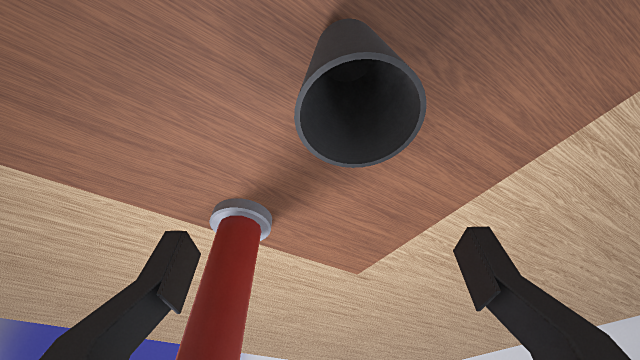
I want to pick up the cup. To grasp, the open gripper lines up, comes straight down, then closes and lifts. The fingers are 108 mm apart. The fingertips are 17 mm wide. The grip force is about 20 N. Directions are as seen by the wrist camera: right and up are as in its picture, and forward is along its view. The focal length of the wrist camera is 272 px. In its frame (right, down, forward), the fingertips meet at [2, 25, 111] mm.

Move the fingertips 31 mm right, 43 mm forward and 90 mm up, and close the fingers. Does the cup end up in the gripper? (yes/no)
no
